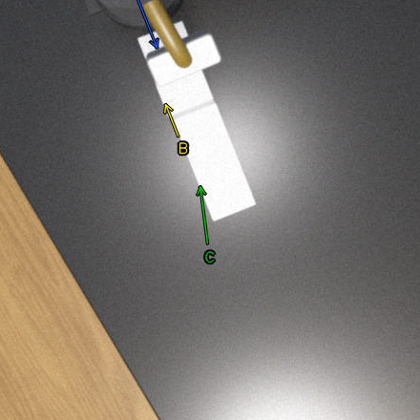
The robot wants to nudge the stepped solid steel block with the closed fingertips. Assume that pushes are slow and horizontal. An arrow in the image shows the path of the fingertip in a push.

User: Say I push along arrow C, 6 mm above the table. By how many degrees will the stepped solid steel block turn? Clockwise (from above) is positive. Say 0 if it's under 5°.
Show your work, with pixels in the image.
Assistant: The push goes from (207, 243) to (200, 186).
In the image, it goes mostly up.
The center of mass is at (186, 93).
The push's line passes through the center of mass.
Pushing up, through the center of mass, slides it with almost no turn.
Answer: 0
